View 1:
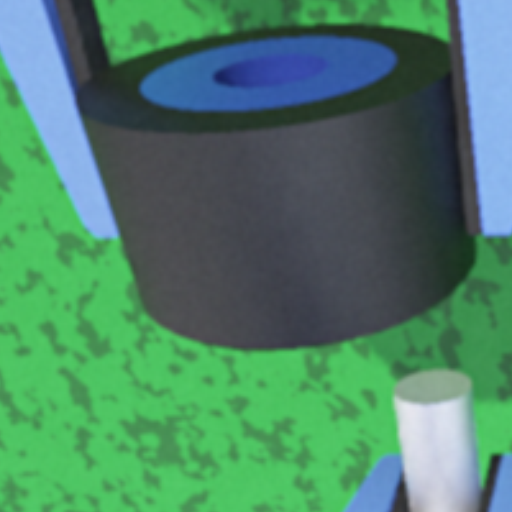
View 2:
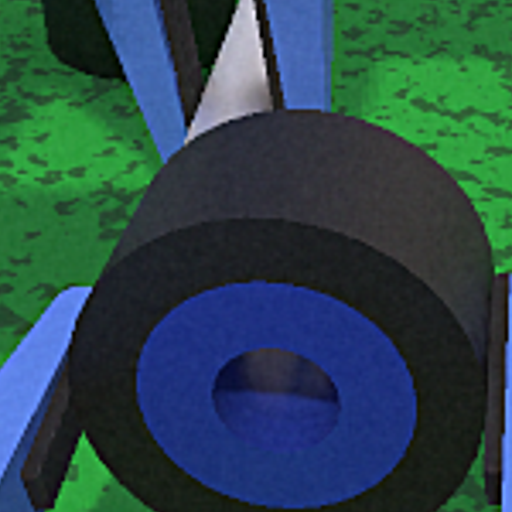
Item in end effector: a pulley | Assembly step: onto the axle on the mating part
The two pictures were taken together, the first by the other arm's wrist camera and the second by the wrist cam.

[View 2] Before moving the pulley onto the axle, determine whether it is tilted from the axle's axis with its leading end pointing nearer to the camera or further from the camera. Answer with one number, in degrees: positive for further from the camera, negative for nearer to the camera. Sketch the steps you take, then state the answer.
Leading end at [313, 272]
10 mm back along its center line: [295, 334]
If it were straight, that would be at [298, 344]
The difference has a component of 8.4 px nearer to the camera
At about 9.0 px/mm, that's 8.4 / 9.0 = 0.9 mm
Its tail end leans asin(0.9 / 10) = 5° that way, so its leading end points further from the camera
So: +5
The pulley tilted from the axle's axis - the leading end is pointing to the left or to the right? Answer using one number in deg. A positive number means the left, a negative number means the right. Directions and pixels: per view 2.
-3
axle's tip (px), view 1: [432, 387]
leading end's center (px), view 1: [314, 271]
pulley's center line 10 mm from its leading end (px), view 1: [292, 173]
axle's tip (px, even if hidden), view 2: [212, 185]
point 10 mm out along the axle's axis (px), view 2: [191, 247]
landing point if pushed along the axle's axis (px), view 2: [329, 198]
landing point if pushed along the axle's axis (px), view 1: [332, 377]
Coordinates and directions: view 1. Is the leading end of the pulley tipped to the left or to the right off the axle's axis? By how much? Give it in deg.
right, 2°
